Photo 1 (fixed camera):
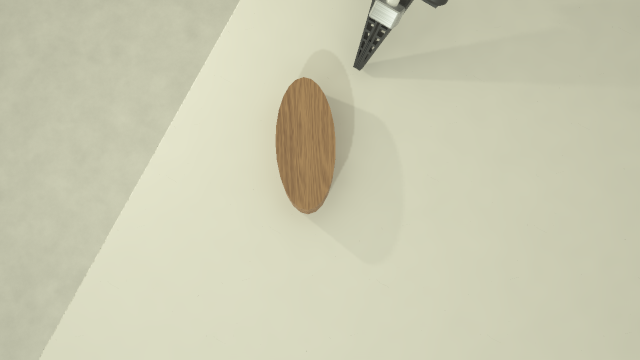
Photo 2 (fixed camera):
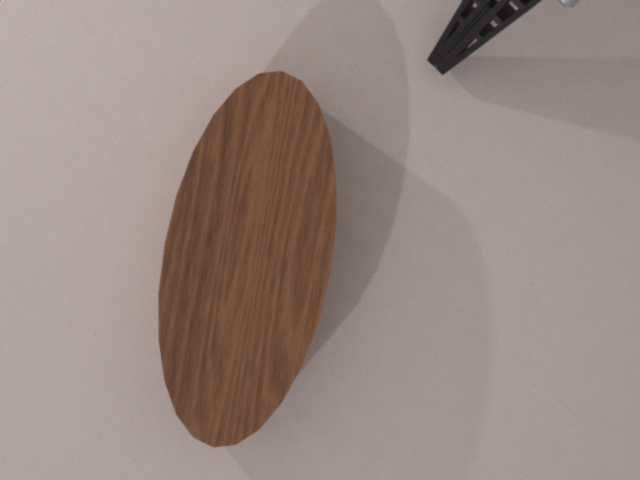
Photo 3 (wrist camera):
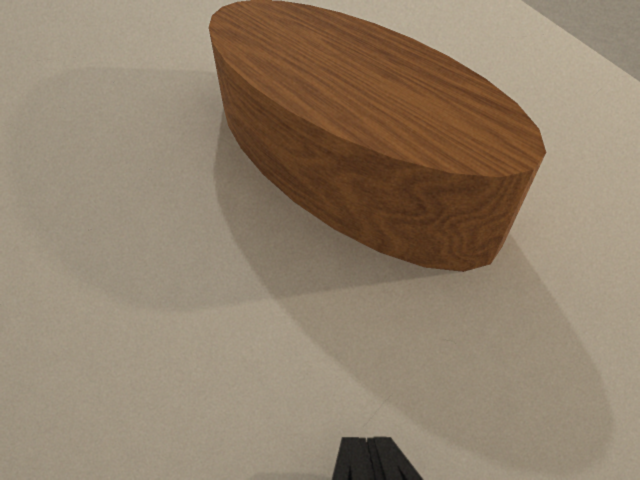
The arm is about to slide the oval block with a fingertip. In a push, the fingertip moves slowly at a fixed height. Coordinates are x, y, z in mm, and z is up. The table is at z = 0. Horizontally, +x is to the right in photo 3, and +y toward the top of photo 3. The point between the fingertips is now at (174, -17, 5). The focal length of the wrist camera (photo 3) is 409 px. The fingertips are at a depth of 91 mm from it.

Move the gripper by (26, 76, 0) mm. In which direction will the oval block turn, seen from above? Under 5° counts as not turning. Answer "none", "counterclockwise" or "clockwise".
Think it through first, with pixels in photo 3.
The push goes from (366, 459) to (423, 222).
In photo 3, it goes mostly up.
The center of mass is at (337, 105). Projected to the push's height, it's at (336, 135).
The push's line passes right of the center of mass.
Pushing up, right of the center of mass, turns it counterclockwise.
Answer: counterclockwise

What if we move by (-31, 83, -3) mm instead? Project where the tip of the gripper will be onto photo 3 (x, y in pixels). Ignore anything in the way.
(262, 215)
